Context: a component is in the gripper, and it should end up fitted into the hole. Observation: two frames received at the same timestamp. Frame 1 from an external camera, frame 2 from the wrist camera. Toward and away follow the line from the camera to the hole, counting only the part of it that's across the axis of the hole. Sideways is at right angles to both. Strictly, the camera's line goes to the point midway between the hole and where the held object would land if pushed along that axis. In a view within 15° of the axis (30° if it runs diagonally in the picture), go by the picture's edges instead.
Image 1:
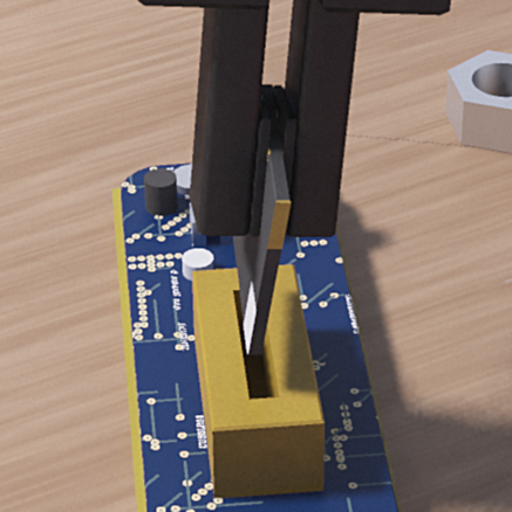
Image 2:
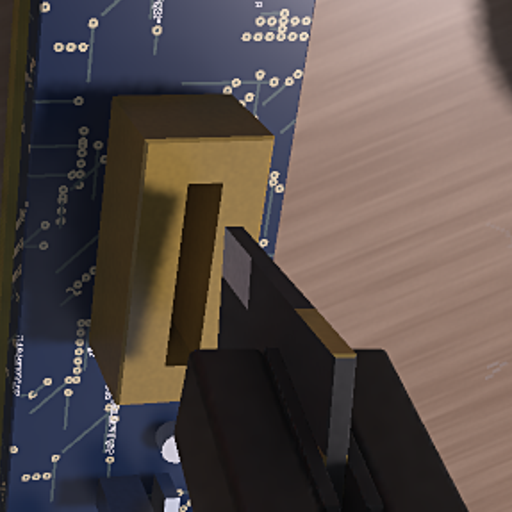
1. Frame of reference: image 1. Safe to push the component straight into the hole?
Not yet. Tilt the component's back end 7.5 degrees to the left and 9.1 degrees further from the camera, pivoting on its leading end. Shift the component 1 mm to the right. Then push it straight in.
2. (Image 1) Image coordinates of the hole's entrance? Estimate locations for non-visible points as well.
[255, 341]
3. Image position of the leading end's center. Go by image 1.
[246, 295]
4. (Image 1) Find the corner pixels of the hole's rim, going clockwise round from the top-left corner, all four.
[232, 290], [261, 288], [279, 397], [249, 399]
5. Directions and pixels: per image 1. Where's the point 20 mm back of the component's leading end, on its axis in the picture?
[263, 201]
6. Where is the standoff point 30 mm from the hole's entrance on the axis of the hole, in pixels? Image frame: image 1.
[253, 180]
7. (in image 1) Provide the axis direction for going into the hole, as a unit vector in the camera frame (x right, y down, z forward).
[0.01, 0.81, 0.59]
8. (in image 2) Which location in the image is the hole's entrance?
[193, 277]
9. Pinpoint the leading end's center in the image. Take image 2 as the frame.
[227, 322]
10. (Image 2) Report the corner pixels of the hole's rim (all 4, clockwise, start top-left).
[188, 184], [223, 182], [197, 364], [164, 366]
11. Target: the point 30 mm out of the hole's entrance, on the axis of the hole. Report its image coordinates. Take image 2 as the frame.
[302, 444]
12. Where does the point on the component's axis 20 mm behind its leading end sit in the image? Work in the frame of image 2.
[286, 411]
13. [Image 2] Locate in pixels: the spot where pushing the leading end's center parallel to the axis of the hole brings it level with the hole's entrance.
[200, 283]
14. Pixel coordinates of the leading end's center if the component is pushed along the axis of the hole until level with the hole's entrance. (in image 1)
[247, 338]
